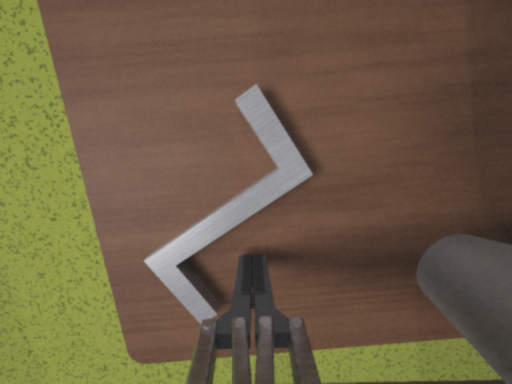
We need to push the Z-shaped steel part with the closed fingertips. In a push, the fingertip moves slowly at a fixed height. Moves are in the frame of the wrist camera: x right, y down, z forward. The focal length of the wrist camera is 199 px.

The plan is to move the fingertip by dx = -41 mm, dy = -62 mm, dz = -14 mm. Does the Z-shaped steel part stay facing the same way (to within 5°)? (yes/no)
no
